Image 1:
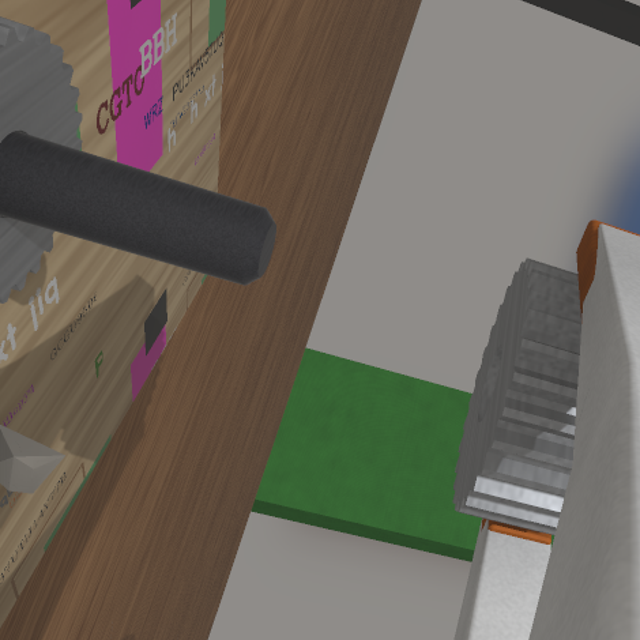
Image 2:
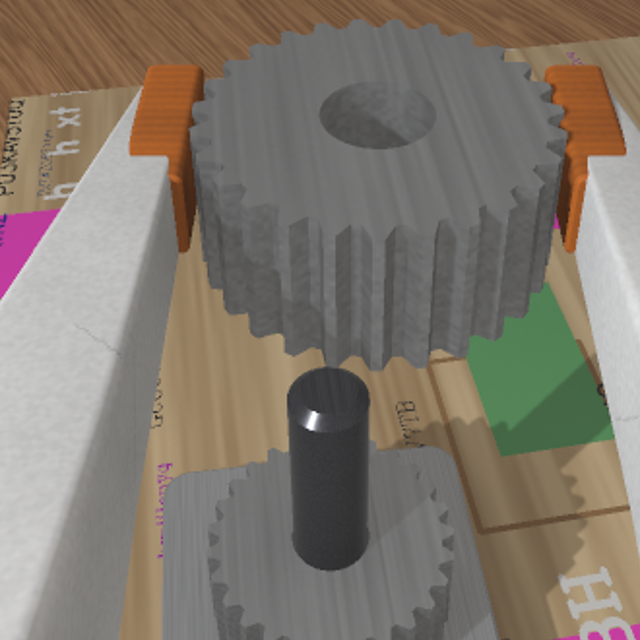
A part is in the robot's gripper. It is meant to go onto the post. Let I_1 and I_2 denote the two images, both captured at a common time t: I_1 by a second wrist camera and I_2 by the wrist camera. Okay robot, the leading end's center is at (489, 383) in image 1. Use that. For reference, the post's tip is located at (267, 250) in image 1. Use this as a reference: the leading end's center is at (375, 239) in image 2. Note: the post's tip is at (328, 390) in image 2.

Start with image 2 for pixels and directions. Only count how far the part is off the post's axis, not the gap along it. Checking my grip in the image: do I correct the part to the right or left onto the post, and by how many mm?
Left, 6.9 mm

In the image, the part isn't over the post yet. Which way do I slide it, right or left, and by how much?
Left, 6.9 mm

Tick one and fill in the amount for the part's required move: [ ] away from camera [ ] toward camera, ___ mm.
Away from camera, 10.4 mm

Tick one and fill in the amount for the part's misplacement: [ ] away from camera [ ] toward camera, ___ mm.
Toward camera, 10.4 mm

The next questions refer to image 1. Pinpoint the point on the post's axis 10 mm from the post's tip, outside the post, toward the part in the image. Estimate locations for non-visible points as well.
(325, 267)

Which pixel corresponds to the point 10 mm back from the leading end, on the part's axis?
(543, 398)

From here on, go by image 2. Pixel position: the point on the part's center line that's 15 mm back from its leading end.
(377, 149)

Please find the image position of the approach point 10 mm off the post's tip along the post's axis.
(327, 348)

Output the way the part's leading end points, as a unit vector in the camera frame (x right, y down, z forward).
[0.00, 0.81, 0.58]

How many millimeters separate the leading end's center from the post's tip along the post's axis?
42.5 mm

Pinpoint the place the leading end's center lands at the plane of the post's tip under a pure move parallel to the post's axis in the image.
(371, 442)

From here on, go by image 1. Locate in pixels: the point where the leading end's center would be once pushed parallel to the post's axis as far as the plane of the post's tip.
(243, 314)
